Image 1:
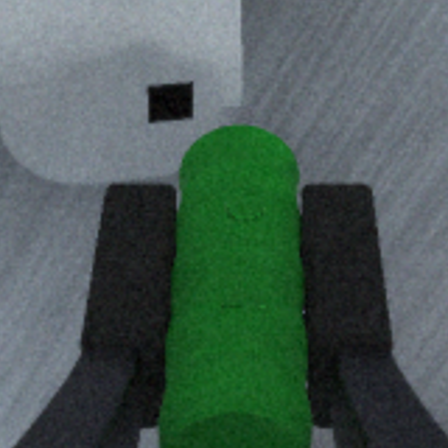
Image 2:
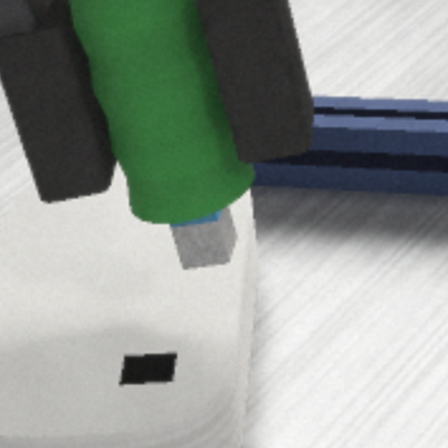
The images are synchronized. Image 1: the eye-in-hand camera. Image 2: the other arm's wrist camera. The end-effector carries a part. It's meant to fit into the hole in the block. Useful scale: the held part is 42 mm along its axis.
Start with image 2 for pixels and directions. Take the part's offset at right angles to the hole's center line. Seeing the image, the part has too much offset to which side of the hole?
The right

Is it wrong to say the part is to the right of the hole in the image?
No

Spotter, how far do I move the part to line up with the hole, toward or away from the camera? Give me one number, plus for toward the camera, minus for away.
+4 mm

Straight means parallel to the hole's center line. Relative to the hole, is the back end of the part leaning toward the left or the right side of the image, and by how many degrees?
Toward the left side, 8 degrees
